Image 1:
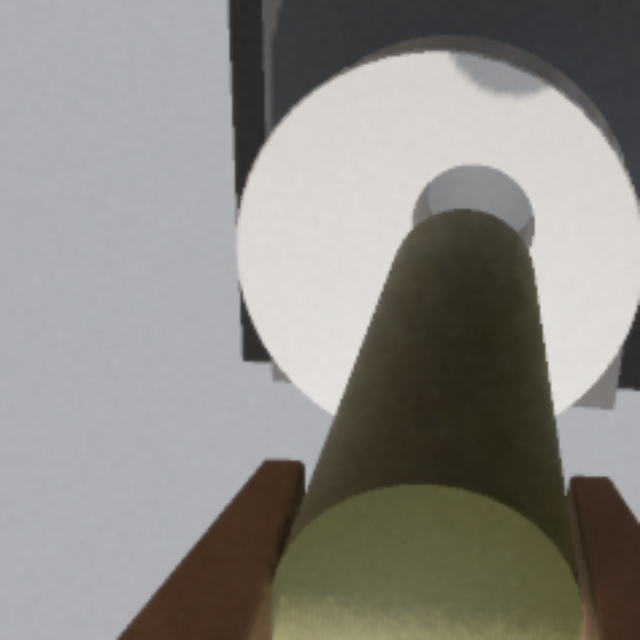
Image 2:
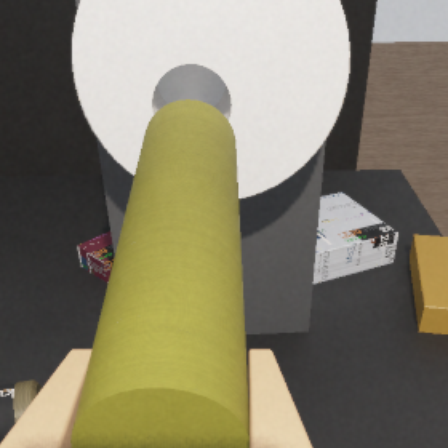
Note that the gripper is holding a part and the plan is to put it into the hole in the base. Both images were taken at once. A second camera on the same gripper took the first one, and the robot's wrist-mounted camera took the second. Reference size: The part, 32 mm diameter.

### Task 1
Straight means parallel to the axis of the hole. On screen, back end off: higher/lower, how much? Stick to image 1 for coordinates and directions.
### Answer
Higher, 2°

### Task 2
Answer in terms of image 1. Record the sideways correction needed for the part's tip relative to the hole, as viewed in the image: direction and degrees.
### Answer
Right, 3°
